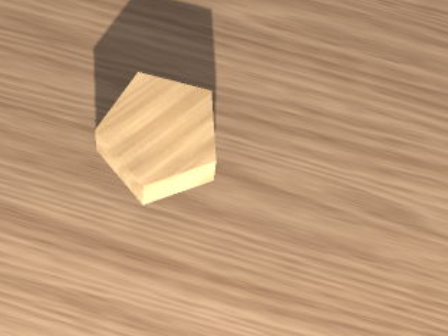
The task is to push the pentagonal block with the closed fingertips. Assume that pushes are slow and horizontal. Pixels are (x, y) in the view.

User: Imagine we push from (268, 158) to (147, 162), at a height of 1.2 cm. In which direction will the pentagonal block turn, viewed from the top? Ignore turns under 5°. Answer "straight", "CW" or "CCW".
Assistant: CW

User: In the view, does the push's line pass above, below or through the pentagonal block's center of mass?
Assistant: Below it

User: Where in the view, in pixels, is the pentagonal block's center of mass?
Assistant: (160, 137)

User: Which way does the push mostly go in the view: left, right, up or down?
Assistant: left
